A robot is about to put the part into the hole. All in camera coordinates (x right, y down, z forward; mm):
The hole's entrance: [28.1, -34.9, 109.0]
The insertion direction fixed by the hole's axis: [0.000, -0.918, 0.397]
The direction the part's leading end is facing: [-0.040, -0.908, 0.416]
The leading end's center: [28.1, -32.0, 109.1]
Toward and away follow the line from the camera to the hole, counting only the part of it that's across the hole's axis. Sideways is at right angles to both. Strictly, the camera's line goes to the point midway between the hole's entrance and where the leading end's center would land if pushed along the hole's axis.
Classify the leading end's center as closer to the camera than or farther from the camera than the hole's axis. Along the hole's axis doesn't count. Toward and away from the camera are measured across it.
farther

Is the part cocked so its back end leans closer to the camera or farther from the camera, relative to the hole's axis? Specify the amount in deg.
0°

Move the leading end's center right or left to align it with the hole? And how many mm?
right, 0.3 mm

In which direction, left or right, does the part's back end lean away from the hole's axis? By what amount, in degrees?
right, 3°
